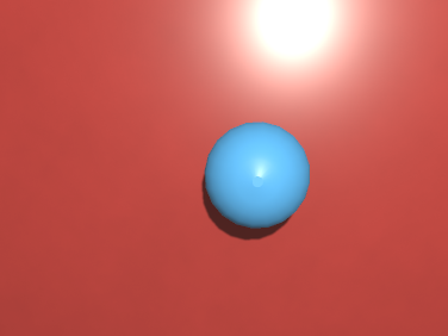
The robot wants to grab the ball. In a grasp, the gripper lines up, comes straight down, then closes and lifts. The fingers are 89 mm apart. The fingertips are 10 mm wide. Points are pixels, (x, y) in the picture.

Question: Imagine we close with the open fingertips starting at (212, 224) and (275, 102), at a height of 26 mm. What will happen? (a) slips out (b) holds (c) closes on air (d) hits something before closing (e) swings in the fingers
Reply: b
